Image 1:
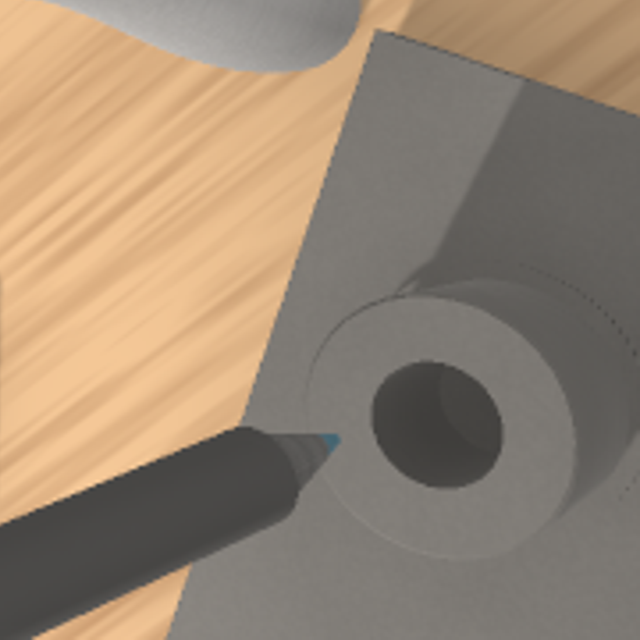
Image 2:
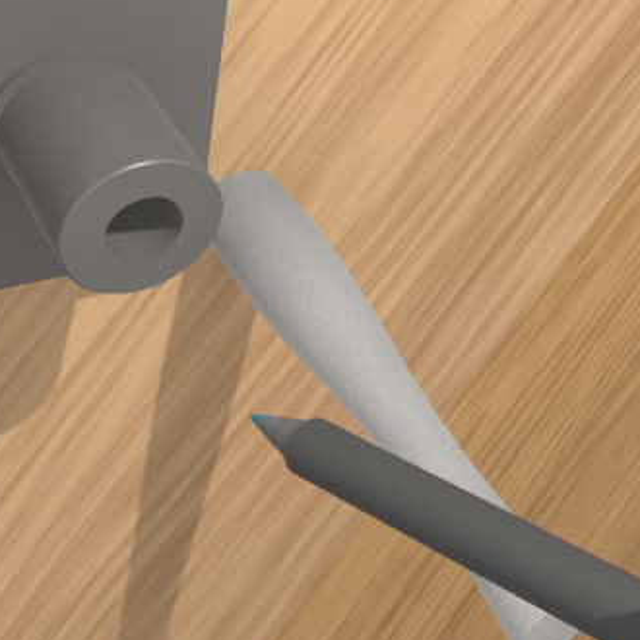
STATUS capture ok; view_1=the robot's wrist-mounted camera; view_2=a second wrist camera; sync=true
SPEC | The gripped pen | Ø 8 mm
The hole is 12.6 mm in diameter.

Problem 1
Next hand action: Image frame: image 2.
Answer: Tilt the gripped pen's rear end 19.9° left and 8.8° farther from the camera, pivoting on its leading end. Move the gripped pen 2.8 mm closer to the camera. Then slide it straight in.
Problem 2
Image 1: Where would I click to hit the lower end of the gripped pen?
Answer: (336, 438)
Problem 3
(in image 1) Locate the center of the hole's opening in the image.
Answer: (436, 424)
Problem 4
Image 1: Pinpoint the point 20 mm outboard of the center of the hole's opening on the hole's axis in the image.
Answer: (388, 445)
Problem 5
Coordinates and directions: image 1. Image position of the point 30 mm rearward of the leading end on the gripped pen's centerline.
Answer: (114, 536)
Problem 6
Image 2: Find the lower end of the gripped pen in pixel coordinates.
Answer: (252, 416)
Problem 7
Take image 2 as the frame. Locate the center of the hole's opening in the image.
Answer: (144, 229)
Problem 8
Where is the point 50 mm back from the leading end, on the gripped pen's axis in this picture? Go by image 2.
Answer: (525, 559)
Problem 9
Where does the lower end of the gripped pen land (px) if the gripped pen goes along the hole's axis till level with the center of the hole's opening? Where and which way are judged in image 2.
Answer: (143, 244)
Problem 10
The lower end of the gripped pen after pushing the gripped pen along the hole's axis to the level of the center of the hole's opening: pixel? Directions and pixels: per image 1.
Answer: (445, 395)
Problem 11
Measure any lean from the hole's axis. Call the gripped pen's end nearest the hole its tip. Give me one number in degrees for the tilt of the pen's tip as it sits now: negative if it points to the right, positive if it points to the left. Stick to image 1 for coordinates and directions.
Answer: -19.0°
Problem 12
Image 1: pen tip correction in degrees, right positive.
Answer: -19.0
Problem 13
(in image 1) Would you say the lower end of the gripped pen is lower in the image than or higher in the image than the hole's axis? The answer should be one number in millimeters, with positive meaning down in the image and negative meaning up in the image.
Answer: -2.9
